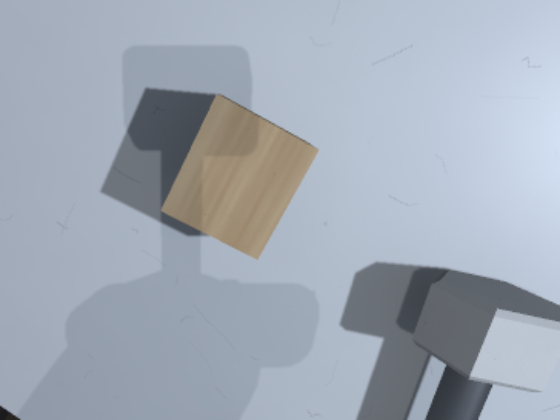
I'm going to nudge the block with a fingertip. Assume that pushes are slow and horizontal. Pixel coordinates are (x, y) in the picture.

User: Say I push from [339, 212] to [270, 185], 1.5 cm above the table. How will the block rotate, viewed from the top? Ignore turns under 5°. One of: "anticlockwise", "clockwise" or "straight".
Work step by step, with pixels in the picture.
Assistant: In the picture, it goes mostly left.
The center of mass is at [239, 174].
The push's line passes through the center of mass.
Pushing left, through the center of mass, slides it with almost no turn.
Answer: straight
